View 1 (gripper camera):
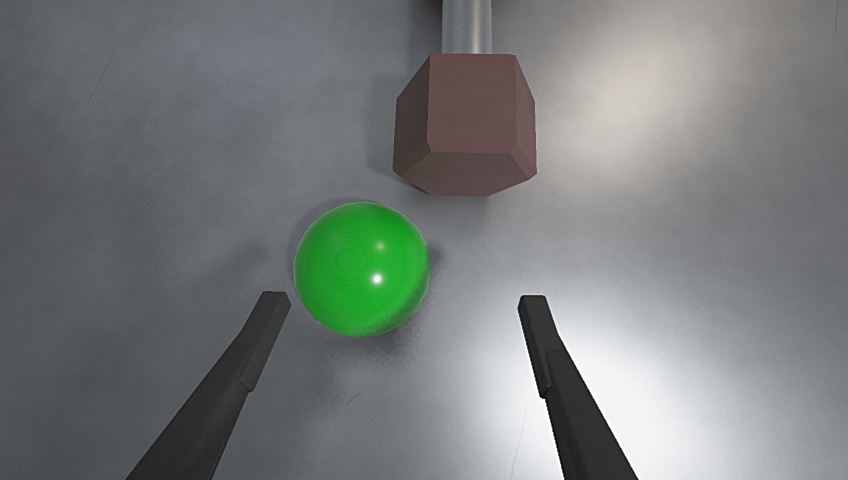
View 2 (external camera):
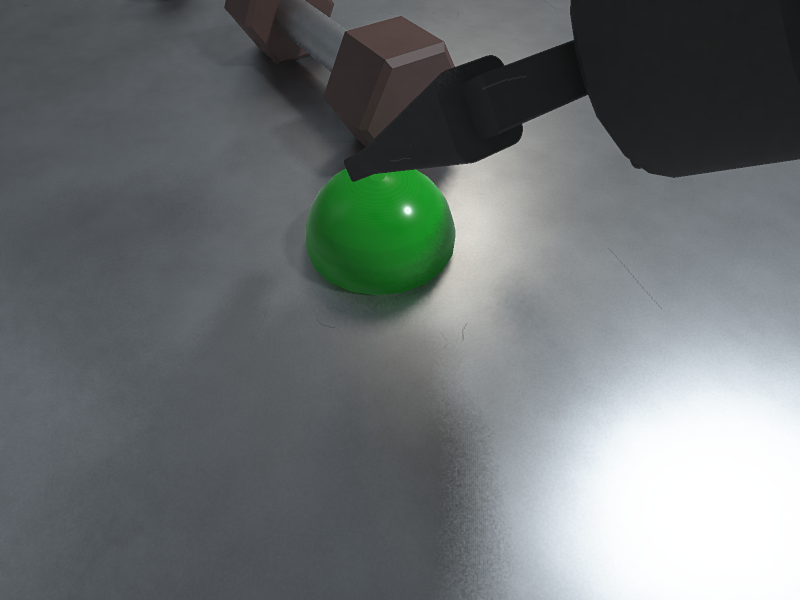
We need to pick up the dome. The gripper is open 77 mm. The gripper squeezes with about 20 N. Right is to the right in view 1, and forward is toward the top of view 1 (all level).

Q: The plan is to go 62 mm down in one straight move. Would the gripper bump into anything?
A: Yes.
